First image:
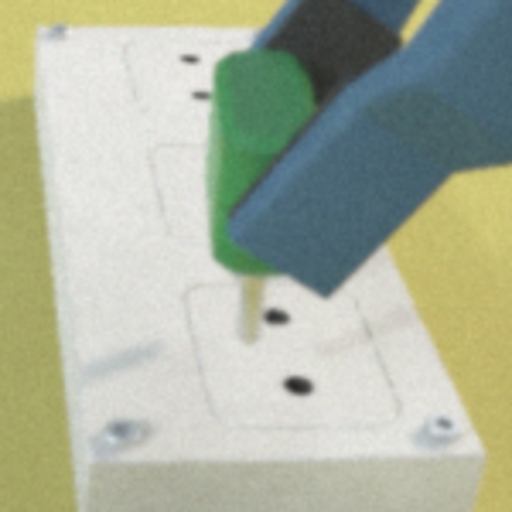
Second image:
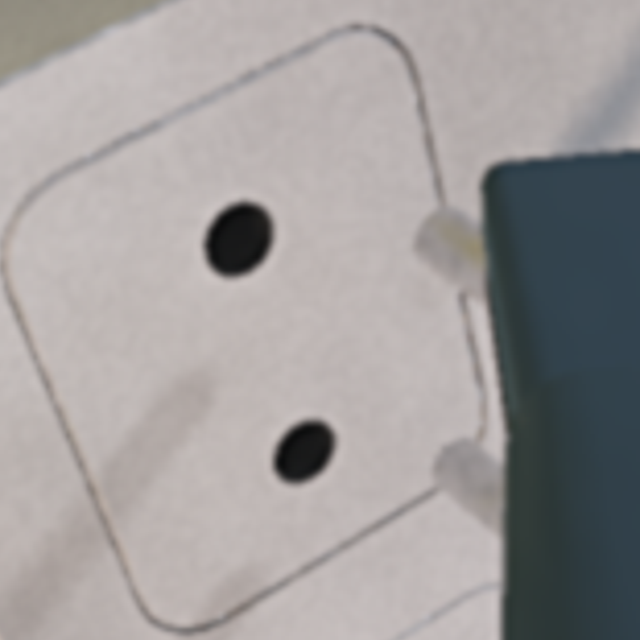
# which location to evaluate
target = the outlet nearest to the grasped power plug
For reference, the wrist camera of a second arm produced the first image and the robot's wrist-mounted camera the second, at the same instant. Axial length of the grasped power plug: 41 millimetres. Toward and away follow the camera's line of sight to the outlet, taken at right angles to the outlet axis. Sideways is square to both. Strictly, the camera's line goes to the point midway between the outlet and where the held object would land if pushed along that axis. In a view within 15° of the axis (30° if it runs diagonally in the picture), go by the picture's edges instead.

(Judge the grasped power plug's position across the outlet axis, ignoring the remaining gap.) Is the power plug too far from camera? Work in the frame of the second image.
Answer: Yes
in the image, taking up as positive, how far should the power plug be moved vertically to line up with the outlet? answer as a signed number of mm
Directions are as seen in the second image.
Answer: -7 mm
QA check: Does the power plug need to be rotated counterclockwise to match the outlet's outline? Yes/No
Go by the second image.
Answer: Yes
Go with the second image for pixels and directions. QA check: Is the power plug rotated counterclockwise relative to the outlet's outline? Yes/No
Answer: No
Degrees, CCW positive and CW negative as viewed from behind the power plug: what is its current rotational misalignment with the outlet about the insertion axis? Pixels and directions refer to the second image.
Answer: -7°
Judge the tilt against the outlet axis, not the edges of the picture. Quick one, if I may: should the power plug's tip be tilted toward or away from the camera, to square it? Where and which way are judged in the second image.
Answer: Away
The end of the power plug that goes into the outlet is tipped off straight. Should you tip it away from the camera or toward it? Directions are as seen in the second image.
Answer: away
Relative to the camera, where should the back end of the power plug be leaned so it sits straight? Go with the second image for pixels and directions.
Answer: Toward the camera
